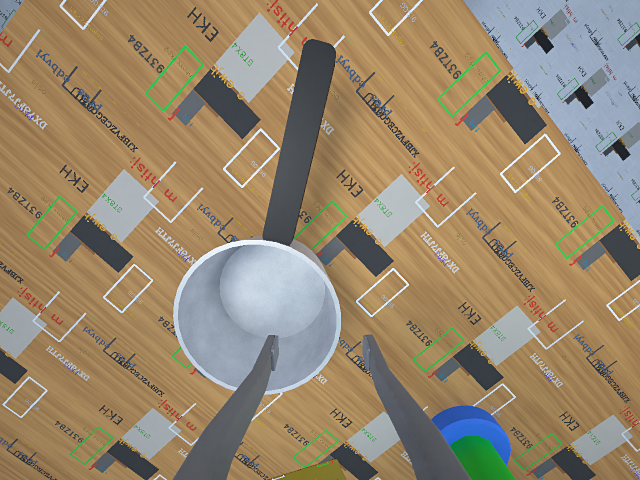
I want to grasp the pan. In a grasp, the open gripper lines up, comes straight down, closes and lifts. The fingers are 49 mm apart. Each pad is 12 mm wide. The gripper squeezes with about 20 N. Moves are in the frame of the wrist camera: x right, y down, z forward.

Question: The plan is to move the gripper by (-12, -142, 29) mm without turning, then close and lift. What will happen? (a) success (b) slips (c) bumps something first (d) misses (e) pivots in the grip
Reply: e

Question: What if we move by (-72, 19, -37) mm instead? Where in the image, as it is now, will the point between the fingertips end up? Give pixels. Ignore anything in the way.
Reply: (158, 419)

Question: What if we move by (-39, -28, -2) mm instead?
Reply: (253, 296)

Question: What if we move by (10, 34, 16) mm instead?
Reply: (335, 387)

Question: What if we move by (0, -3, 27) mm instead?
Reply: (320, 324)
